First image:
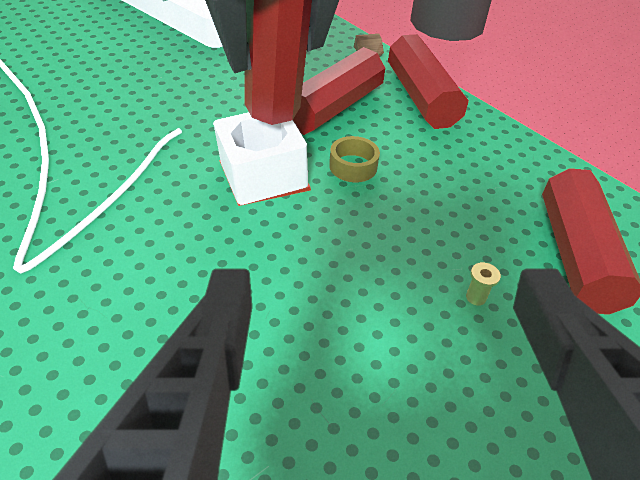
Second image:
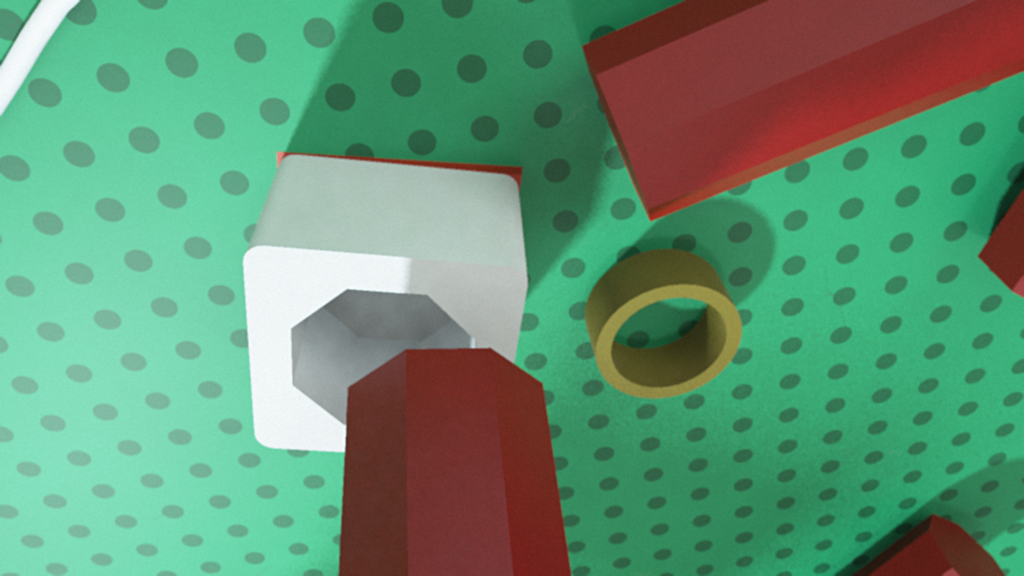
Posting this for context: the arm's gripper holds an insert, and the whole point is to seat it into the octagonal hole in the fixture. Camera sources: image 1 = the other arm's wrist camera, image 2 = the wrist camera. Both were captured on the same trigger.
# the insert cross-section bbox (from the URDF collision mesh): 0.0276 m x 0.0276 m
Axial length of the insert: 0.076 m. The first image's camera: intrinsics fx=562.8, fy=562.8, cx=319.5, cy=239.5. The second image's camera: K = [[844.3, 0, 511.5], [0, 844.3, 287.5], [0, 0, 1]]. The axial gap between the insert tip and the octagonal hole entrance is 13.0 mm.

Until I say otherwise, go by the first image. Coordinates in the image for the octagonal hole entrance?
(259, 133)
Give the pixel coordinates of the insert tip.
(272, 105)
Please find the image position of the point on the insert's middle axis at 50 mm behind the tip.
(277, 22)
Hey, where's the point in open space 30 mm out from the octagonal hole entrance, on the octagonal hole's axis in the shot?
(253, 84)
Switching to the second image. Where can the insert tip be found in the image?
(445, 409)
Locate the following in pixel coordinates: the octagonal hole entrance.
(383, 363)
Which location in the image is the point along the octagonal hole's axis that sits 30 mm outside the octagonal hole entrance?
(365, 515)
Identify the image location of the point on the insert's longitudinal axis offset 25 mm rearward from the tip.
(453, 570)
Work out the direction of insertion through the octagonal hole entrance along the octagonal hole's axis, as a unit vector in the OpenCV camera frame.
[-0.04, -0.59, 0.81]
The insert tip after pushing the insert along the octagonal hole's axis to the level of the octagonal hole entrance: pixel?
(447, 351)
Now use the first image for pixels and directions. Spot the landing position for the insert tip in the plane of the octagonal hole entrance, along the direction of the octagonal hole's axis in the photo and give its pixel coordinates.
(274, 125)
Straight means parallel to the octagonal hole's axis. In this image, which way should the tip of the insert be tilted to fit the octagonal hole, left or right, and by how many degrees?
Right, 6 degrees
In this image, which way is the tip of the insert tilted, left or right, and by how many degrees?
Left, 6 degrees
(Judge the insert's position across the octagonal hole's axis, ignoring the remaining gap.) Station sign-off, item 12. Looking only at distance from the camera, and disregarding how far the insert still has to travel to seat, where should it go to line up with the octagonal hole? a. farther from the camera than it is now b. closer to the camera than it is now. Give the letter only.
b
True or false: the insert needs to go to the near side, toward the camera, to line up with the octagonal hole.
True
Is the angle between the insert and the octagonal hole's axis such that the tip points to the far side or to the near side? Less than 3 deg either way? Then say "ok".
far side
